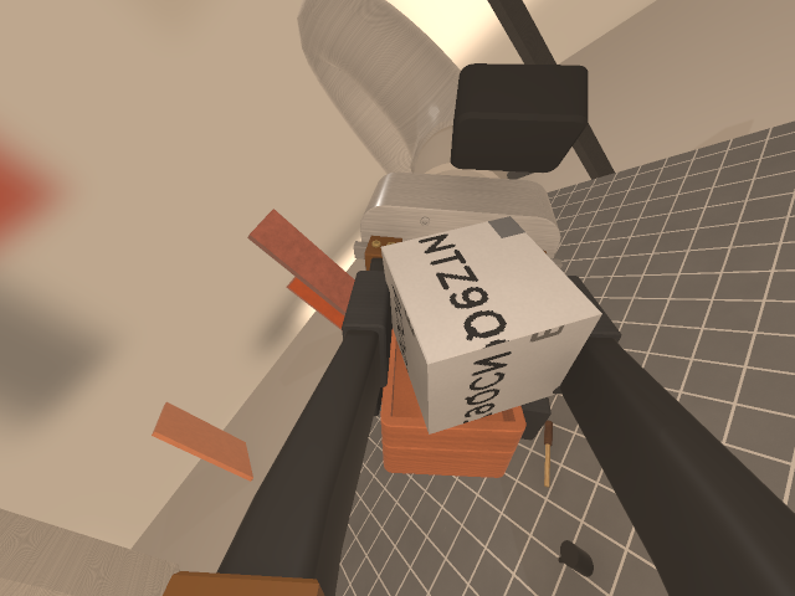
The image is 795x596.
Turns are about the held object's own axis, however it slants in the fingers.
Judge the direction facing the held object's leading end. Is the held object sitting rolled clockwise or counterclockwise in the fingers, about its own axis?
clockwise
